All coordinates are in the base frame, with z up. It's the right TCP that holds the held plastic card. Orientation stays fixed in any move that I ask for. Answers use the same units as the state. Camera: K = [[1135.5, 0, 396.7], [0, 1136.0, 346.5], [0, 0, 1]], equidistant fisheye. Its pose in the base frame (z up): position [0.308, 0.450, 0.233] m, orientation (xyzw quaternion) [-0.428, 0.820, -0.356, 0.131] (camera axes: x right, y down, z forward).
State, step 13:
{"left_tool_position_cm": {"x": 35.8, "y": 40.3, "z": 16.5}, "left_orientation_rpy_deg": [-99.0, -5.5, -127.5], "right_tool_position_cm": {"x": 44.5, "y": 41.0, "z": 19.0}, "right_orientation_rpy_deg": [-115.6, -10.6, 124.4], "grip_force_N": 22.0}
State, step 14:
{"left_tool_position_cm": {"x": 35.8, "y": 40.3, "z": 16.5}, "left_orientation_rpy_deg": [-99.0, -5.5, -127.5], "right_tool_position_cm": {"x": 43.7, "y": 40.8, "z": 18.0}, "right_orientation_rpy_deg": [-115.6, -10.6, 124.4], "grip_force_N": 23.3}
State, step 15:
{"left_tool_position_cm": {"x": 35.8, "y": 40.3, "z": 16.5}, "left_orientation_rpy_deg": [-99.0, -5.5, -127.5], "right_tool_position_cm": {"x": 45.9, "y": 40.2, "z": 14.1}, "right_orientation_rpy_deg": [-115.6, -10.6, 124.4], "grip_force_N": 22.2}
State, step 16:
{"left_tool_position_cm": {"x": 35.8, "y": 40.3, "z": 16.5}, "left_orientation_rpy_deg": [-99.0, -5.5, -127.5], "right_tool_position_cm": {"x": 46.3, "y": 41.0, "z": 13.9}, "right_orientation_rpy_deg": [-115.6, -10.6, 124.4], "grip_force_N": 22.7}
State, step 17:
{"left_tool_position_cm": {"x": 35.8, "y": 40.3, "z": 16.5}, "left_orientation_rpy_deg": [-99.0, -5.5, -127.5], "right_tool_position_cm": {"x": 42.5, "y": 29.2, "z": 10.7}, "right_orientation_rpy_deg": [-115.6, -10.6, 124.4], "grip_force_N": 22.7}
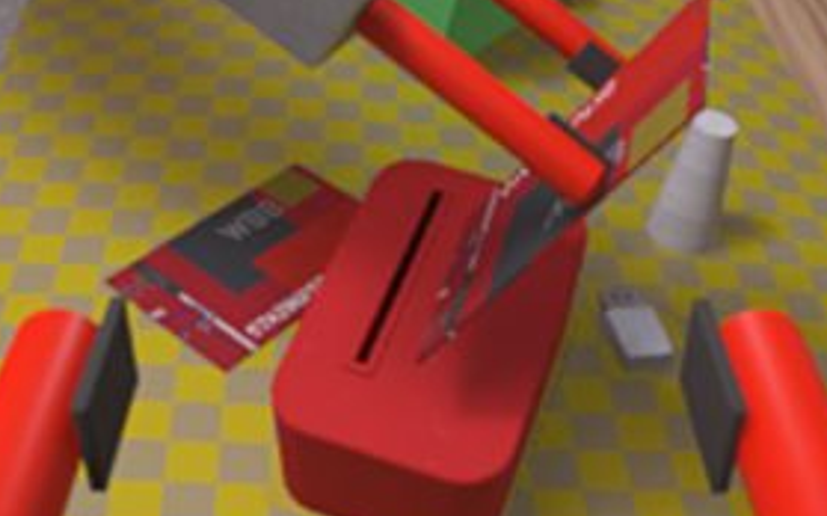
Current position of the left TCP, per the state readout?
{"x": 35.8, "y": 40.3, "z": 16.5}
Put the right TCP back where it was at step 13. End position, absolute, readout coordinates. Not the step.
{"x": 44.5, "y": 41.0, "z": 19.0}
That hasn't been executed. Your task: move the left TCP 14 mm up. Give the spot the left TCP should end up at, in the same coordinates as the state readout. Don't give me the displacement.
{"x": 35.8, "y": 40.3, "z": 17.9}
